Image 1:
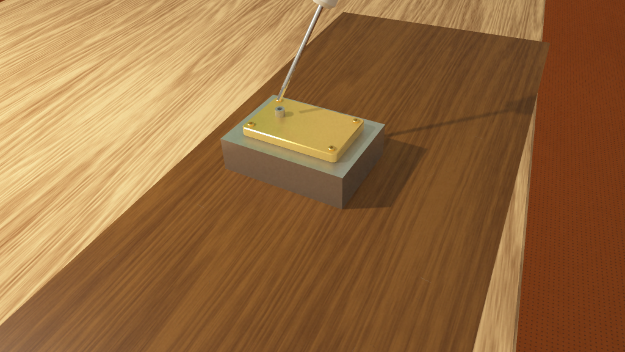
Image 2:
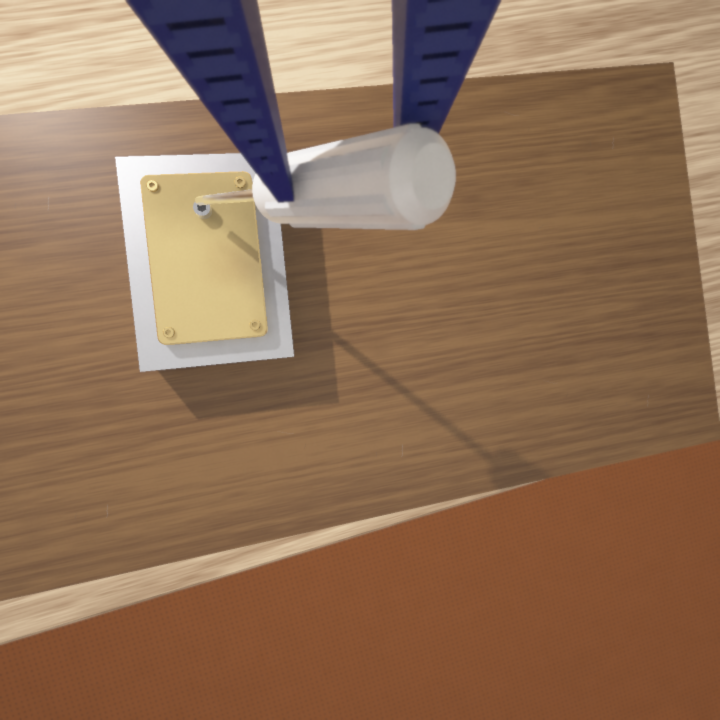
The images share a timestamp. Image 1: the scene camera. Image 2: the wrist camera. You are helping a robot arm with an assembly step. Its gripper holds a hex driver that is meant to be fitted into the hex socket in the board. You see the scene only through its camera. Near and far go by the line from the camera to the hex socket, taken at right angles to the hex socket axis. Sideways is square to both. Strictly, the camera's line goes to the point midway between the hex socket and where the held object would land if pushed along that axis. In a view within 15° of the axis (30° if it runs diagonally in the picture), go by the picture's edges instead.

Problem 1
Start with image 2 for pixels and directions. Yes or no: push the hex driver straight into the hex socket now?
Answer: No. Swing the hex driver's back end 17 deg left and 26 deg farther from the camera, pivoting on its tip. Then slide it straight in.
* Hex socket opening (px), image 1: (279, 108)
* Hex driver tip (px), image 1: (278, 99)
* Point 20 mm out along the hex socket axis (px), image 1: (278, 84)
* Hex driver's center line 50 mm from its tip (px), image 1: (307, 36)
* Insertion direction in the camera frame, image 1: [0.03, 0.78, 0.63]
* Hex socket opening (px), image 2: (201, 207)
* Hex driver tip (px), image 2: (198, 200)
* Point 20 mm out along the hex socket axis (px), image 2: (192, 192)
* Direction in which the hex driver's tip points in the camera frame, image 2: [-0.60, -0.23, 0.77]
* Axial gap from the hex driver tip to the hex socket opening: 7.2 mm
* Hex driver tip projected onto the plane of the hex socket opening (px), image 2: (201, 206)
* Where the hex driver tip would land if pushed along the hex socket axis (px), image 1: (279, 108)

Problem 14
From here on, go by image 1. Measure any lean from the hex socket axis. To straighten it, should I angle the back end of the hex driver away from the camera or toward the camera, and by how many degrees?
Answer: Toward the camera, 15 degrees

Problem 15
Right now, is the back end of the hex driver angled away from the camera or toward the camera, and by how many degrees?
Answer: Away from the camera, 15 degrees
